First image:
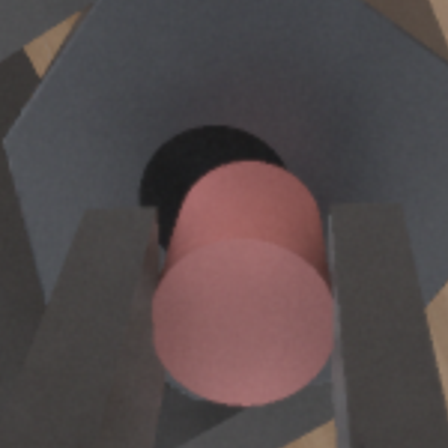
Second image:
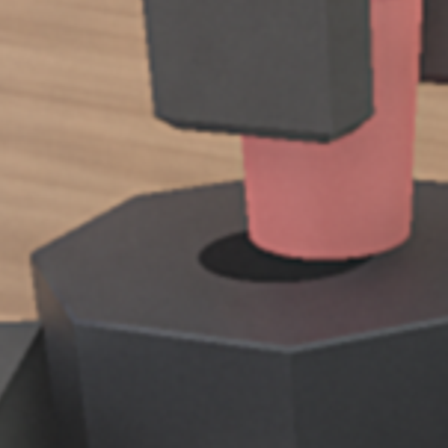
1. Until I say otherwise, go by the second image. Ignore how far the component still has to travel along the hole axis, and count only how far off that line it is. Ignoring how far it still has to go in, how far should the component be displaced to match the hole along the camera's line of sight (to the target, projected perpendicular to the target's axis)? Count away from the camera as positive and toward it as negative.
-1.7 mm
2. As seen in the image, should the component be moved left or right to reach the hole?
Left
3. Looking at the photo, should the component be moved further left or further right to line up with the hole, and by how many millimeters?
Further left, 5.0 mm
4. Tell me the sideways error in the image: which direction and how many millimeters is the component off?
Right, 5.0 mm
